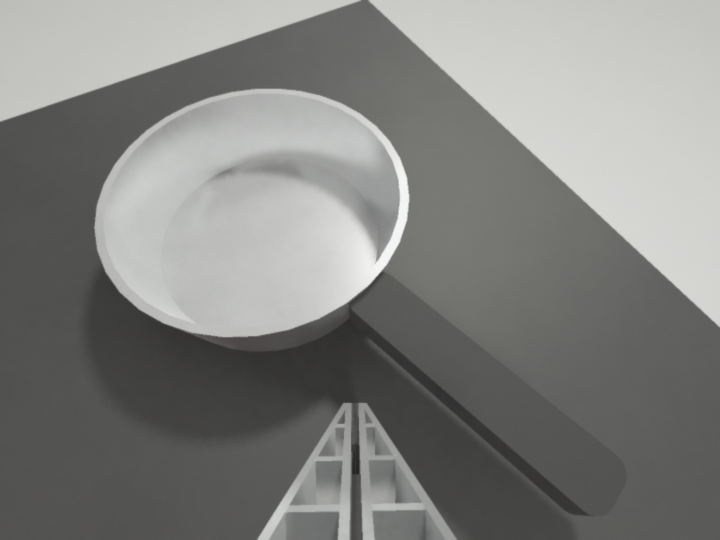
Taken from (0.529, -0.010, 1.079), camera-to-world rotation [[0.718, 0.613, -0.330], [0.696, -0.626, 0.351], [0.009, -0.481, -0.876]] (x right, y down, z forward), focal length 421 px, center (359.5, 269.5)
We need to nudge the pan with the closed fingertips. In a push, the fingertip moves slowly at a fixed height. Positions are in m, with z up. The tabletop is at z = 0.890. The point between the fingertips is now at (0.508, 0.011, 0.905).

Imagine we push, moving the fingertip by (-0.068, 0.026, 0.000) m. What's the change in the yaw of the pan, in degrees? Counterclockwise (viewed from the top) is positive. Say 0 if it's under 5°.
0
